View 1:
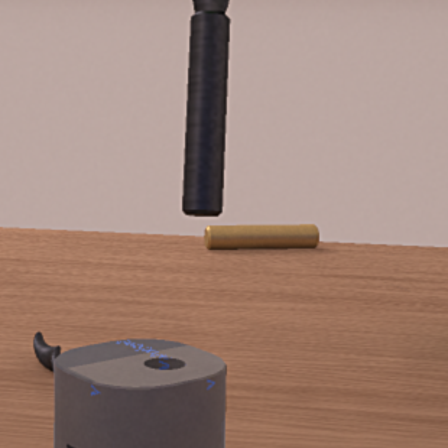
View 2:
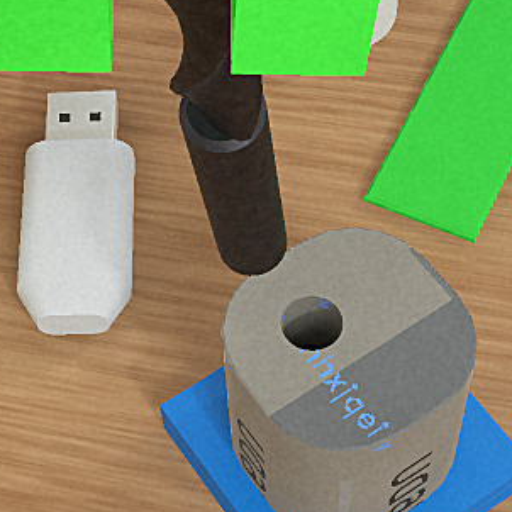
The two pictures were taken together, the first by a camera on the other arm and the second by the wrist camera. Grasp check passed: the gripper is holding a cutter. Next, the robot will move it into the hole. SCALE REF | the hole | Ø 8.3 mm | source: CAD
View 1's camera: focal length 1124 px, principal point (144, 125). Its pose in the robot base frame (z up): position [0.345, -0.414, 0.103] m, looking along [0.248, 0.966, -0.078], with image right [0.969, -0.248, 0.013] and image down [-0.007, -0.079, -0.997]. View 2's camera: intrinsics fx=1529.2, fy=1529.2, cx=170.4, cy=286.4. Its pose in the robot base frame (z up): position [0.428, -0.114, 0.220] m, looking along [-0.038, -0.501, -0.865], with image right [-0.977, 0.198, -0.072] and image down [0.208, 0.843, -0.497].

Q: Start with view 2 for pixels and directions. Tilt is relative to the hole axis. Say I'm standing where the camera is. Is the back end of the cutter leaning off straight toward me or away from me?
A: Toward
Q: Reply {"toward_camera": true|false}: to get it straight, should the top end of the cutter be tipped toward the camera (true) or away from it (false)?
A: {"toward_camera": false}
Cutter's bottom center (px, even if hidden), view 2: (252, 244)
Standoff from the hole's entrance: 28 mm
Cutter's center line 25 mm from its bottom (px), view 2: (235, 168)
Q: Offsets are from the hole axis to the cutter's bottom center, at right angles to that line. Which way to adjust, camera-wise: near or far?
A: Far.
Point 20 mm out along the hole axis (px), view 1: (166, 261)
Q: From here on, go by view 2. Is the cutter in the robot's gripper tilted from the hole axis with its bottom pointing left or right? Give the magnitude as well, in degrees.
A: Right, 3°
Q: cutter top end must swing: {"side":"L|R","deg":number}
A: {"side":"R","deg":3}
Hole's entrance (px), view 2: (311, 323)
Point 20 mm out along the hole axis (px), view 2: (313, 244)
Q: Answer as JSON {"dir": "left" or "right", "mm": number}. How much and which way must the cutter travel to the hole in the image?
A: {"dir": "right", "mm": 7}
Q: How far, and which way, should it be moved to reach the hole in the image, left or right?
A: 7 mm right
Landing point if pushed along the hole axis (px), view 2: (258, 356)
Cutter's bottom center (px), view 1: (202, 215)
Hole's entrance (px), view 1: (164, 363)
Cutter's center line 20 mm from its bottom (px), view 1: (206, 115)
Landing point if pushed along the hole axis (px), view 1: (199, 356)
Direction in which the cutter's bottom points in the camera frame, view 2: [0.12, 0.28, 0.95]
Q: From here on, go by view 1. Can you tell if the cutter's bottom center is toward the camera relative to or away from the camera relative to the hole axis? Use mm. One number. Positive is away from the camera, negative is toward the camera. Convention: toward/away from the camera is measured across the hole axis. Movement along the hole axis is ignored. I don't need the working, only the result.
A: 5
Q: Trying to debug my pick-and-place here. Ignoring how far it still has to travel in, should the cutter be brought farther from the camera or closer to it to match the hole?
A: Closer
